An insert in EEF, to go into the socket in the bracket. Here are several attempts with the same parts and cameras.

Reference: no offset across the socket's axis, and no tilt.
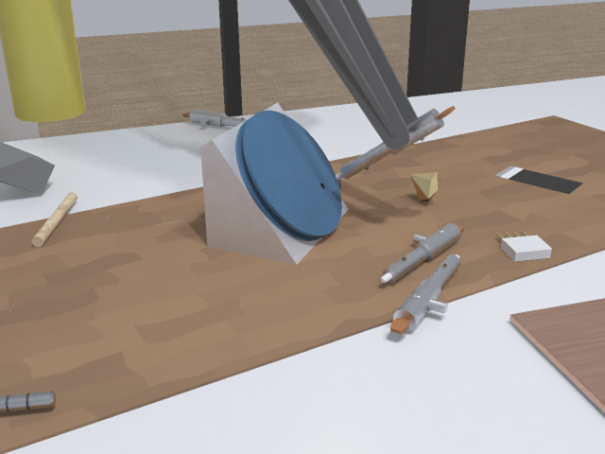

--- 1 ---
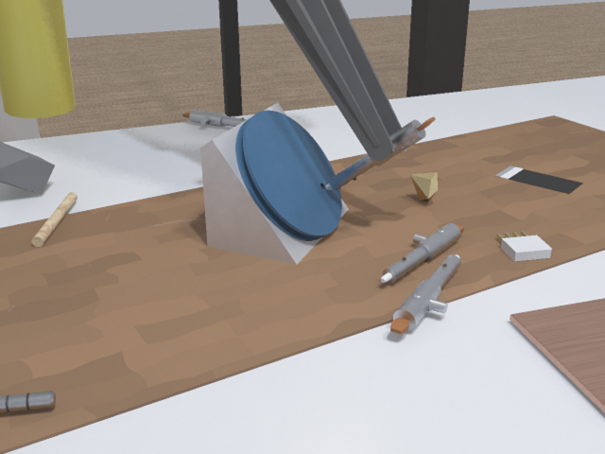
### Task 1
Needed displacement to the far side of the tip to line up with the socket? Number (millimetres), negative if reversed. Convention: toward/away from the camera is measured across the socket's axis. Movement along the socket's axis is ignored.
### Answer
-0.6
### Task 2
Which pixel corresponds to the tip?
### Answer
[327, 188]
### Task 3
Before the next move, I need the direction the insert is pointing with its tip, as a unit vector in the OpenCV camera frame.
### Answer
[-0.66, 0.41, 0.62]

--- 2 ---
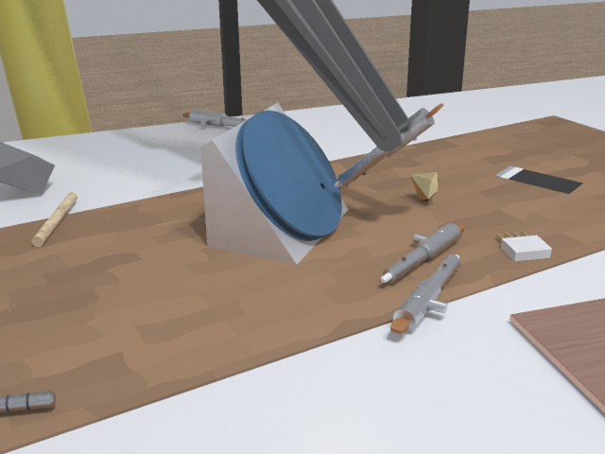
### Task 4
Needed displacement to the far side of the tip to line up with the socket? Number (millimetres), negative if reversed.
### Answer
-2.6
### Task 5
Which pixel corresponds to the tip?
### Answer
[336, 186]
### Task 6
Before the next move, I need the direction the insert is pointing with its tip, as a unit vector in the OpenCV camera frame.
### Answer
[-0.67, 0.50, 0.55]

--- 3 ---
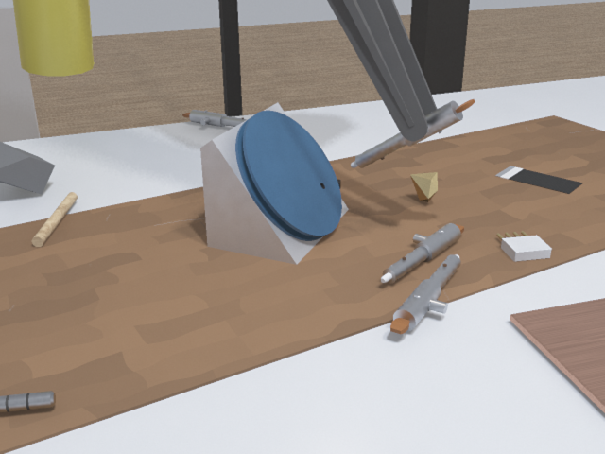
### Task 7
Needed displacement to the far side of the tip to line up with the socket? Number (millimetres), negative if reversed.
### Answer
0.0
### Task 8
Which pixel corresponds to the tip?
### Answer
[351, 166]
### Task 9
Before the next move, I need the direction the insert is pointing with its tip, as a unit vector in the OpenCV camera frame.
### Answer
[-0.72, 0.35, 0.59]

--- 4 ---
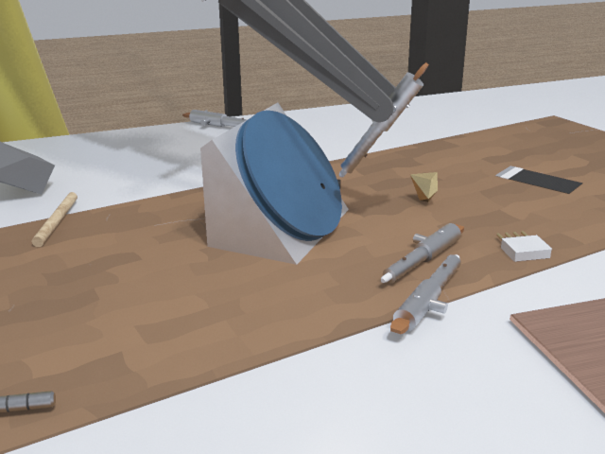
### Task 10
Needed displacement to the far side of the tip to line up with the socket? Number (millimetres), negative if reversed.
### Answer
1.1
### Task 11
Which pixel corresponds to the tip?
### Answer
[340, 176]
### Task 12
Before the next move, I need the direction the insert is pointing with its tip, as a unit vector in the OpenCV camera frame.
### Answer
[-0.53, 0.69, 0.49]

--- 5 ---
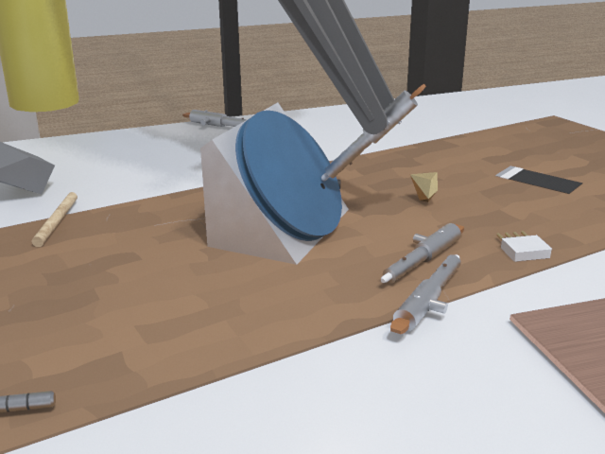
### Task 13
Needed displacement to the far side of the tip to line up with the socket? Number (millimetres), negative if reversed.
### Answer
-1.8
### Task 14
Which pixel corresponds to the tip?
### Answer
[322, 179]
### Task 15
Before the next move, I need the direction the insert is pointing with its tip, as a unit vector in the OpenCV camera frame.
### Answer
[-0.68, 0.61, 0.42]

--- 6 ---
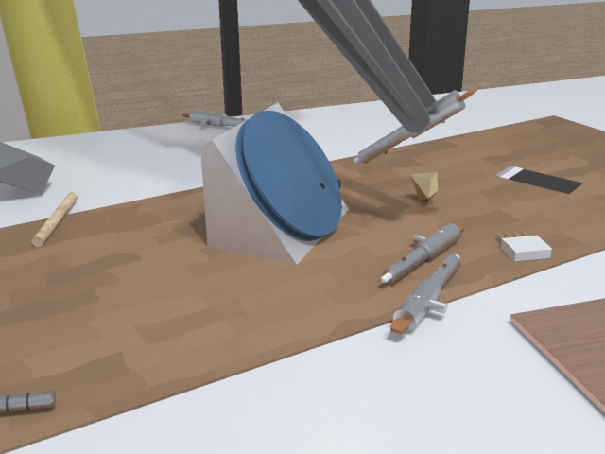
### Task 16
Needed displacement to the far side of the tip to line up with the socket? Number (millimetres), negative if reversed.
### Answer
-2.3
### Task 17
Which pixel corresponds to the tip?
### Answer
[354, 162]
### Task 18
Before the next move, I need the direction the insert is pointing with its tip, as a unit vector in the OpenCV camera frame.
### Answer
[-0.73, 0.41, 0.55]

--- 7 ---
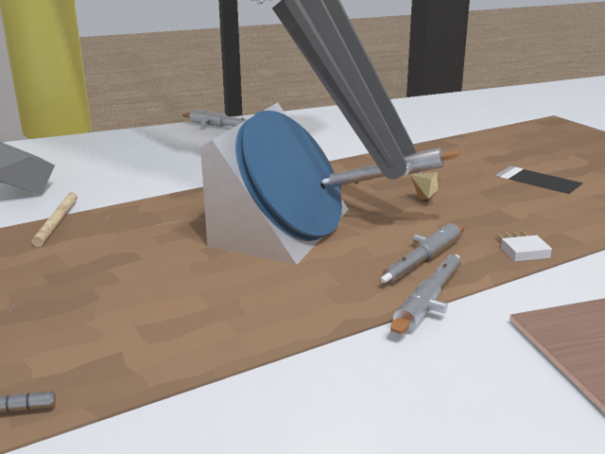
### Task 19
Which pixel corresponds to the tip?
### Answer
[323, 182]
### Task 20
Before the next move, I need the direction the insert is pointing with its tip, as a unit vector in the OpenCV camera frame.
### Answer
[-0.92, 0.17, 0.36]
